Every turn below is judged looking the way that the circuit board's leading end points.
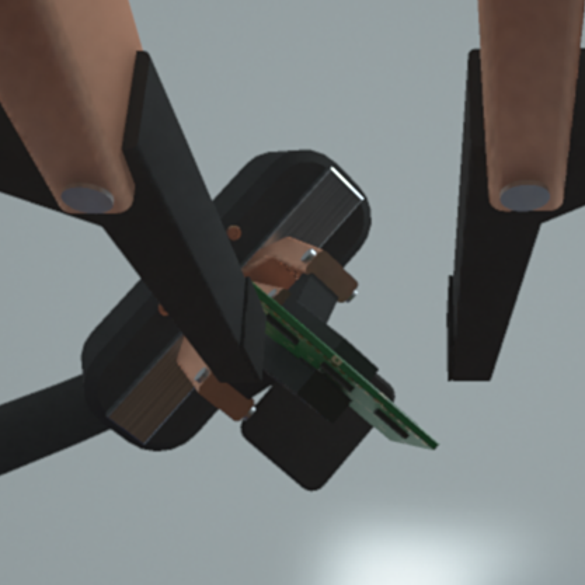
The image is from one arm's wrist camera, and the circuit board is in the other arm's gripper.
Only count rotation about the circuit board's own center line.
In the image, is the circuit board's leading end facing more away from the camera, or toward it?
toward
